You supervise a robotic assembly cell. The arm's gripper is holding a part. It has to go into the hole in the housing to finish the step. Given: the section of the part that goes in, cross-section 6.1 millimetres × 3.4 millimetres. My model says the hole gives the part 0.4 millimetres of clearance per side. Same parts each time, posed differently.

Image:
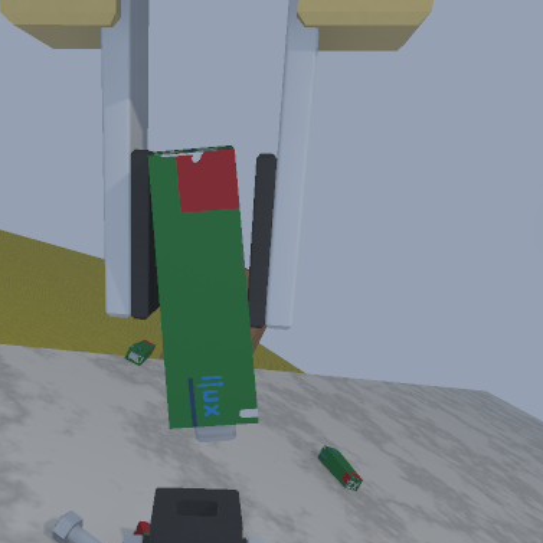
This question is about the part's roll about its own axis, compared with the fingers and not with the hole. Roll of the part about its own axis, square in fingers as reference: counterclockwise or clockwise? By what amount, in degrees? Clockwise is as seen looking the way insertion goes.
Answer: counterclockwise, 9°
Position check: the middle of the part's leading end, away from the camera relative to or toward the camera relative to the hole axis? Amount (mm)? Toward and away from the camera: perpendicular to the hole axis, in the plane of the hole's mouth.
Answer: toward, 0.7 mm
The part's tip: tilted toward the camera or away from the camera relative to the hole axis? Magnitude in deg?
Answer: away, 7°
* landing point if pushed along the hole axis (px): (212, 511)

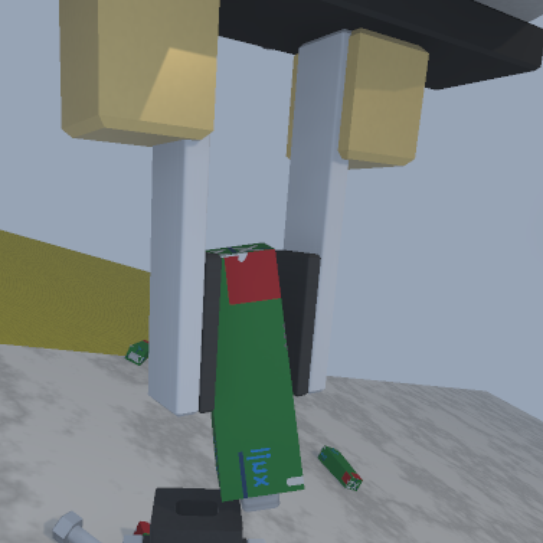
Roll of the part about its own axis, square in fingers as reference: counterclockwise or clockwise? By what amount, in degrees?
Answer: clockwise, 27°
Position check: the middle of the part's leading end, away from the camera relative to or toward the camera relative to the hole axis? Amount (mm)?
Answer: away, 1.0 mm
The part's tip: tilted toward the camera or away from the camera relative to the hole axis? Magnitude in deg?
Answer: away, 1°
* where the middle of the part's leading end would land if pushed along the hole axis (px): (259, 509)

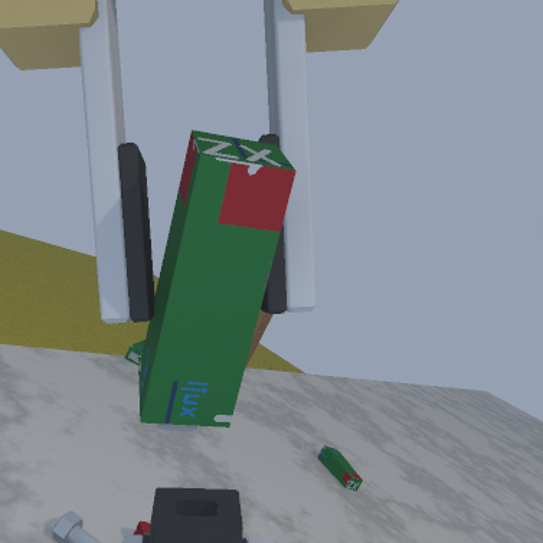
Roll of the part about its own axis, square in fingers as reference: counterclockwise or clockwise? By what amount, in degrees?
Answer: counterclockwise, 5°
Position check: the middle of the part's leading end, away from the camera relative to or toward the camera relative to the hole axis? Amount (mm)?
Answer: toward, 1.0 mm
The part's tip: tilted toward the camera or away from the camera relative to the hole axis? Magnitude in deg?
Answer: away, 19°
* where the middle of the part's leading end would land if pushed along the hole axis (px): (174, 511)

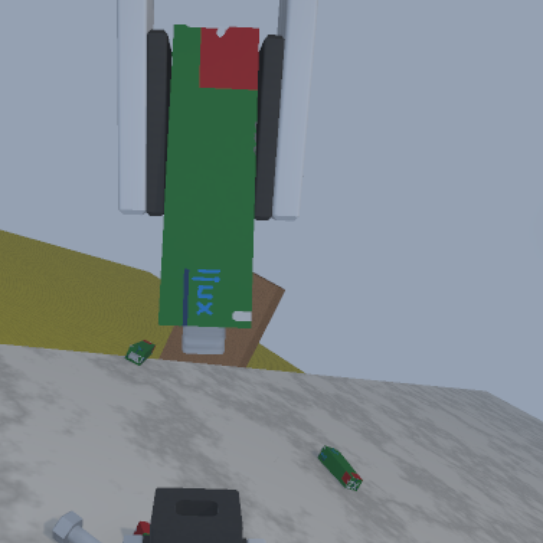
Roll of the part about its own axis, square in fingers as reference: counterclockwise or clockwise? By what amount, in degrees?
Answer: 0°
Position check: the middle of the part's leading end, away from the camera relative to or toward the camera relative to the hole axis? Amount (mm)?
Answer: 0.0 mm
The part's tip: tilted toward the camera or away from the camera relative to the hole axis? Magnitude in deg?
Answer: 0°
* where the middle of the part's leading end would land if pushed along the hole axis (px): (196, 507)

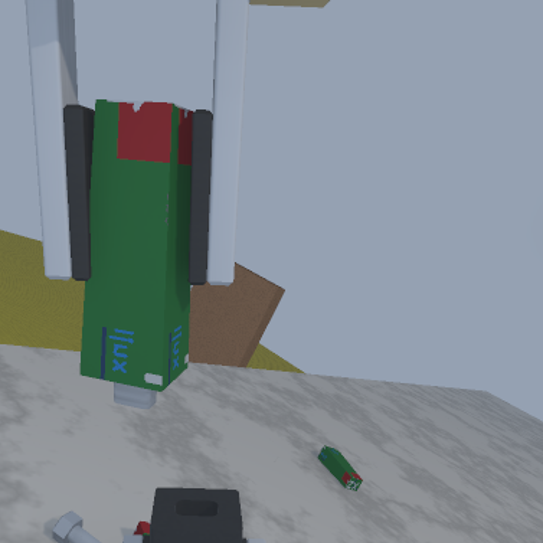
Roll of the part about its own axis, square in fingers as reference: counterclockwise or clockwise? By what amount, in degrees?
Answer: clockwise, 18°
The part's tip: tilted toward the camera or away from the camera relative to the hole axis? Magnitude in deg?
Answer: away, 2°
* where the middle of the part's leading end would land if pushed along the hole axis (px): (134, 507)

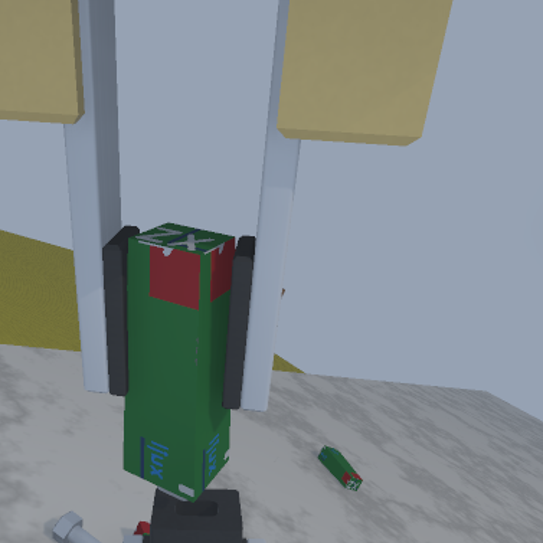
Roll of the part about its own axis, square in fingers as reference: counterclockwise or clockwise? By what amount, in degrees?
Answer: clockwise, 22°
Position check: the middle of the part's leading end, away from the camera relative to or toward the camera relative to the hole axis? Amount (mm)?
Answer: toward, 0.4 mm
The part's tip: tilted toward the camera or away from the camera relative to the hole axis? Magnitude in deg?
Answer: away, 12°
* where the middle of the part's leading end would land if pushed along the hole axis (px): (175, 508)

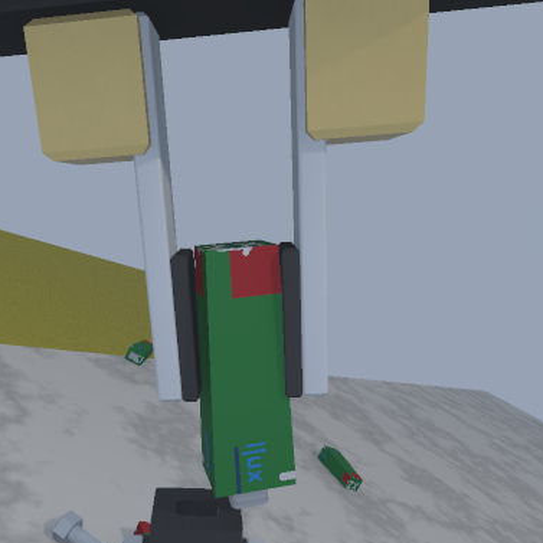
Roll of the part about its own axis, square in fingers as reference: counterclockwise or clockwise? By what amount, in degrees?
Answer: counterclockwise, 15°
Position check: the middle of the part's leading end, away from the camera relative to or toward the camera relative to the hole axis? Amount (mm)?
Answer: away, 1.0 mm
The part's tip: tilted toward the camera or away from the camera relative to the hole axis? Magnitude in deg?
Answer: 0°
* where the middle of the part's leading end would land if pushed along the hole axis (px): (248, 507)

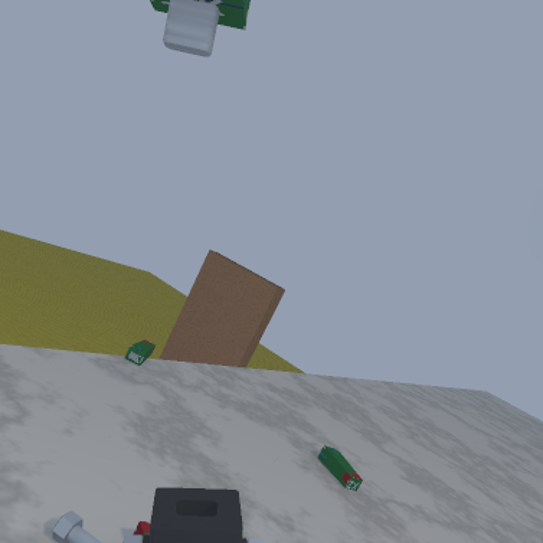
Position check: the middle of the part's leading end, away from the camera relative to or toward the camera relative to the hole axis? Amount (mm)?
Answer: away, 1.4 mm
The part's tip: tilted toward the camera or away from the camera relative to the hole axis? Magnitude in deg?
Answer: toward, 1°
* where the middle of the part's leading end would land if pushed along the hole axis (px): (175, 502)
